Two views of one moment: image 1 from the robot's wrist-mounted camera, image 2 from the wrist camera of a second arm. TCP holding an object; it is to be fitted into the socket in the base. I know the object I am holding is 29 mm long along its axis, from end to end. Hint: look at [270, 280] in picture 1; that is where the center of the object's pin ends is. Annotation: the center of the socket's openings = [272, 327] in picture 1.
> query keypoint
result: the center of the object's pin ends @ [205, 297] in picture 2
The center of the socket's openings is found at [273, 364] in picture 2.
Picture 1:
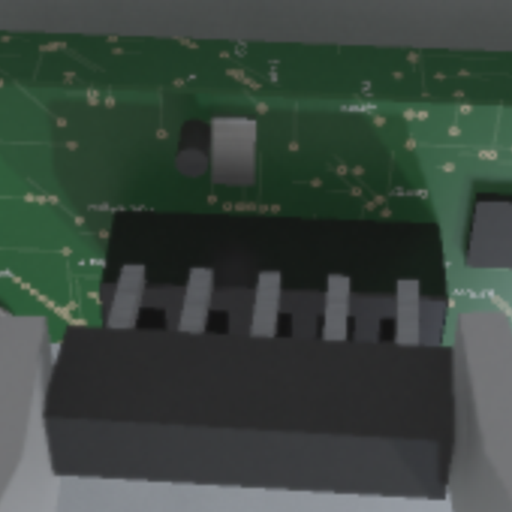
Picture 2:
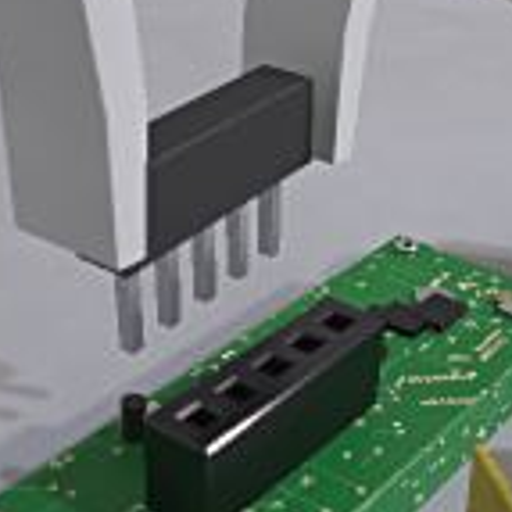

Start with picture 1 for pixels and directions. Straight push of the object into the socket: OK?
No. Tilt the object's back end 3.2° to the right, pivoting on its leading end. Move the object 12.6 mm further from the camera. Then push it straight in.
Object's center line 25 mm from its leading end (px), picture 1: [249, 429]
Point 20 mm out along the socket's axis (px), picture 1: [267, 438]
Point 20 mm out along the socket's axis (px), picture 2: [279, 242]
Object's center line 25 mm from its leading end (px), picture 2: [200, 143]
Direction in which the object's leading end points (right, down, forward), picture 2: [0.03, 0.81, 0.58]
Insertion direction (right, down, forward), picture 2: [0.00, 0.84, 0.55]
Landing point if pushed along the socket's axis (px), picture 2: [204, 335]
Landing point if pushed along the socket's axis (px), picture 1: [271, 246]
